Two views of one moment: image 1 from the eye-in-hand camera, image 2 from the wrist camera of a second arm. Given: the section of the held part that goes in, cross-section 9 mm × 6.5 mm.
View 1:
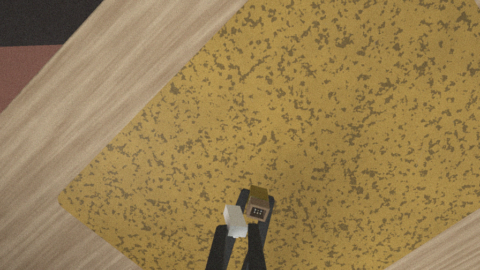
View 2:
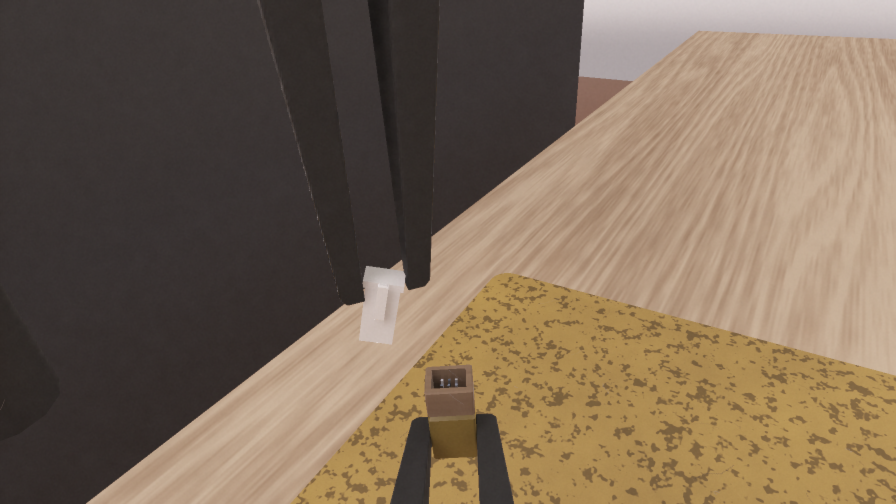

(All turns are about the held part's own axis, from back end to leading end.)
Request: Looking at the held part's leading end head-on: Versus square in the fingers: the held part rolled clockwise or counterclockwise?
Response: counterclockwise

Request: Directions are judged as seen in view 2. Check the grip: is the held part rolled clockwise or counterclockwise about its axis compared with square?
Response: clockwise

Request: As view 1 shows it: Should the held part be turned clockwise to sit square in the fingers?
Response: no
